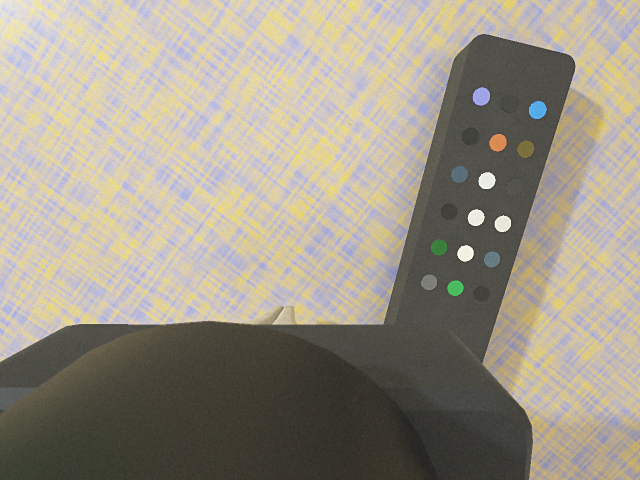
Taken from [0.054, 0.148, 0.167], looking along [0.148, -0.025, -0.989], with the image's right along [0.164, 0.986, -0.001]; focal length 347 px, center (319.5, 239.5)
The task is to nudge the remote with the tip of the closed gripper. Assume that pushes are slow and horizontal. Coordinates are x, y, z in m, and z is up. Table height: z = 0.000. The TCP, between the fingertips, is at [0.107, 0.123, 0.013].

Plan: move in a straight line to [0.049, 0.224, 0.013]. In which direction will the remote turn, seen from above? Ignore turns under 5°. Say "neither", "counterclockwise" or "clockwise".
clockwise

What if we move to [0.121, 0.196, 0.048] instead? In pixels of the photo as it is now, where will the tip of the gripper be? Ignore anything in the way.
[481, 349]

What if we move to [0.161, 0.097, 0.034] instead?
[243, 457]

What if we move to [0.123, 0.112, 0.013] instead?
[268, 345]

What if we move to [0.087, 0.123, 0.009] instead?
[277, 268]
